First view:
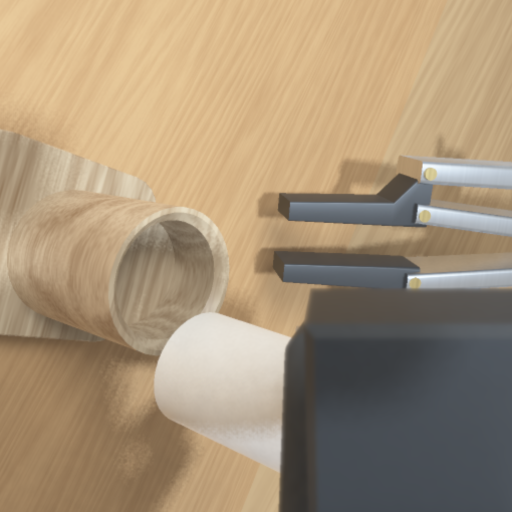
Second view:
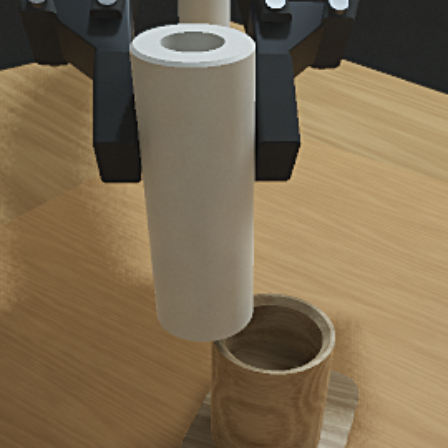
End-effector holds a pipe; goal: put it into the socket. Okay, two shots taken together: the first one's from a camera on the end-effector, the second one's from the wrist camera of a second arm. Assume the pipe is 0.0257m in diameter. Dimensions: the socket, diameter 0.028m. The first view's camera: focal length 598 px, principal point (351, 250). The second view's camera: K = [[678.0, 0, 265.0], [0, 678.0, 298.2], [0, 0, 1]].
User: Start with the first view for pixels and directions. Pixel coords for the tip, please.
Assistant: (199, 367)
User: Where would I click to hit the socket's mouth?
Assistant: (175, 281)
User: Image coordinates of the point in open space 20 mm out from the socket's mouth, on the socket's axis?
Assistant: (238, 298)
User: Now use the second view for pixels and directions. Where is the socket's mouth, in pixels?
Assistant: (273, 330)
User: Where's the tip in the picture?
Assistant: (205, 309)
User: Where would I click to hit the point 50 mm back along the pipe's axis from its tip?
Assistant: (197, 136)
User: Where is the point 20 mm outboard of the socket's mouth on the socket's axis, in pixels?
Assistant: (278, 272)
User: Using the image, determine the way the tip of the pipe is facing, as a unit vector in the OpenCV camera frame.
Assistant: [-0.02, 0.78, 0.62]
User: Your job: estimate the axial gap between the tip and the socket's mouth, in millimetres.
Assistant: 7.4 mm
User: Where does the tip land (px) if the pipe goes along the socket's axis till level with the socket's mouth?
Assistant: (205, 330)
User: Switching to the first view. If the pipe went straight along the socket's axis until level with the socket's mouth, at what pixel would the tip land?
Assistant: (177, 359)
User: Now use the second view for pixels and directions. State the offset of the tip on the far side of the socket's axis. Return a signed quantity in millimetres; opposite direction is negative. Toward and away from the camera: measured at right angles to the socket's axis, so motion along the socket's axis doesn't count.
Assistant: -1.1
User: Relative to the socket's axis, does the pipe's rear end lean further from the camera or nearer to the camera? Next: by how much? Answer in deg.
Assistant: nearer, 1°
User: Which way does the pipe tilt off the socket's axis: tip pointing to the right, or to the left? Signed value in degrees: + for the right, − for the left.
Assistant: +2
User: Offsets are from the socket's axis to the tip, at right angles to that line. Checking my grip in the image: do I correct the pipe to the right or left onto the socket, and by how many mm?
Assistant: Right, 18.9 mm
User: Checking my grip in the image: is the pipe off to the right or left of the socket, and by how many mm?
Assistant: Left, 18.9 mm
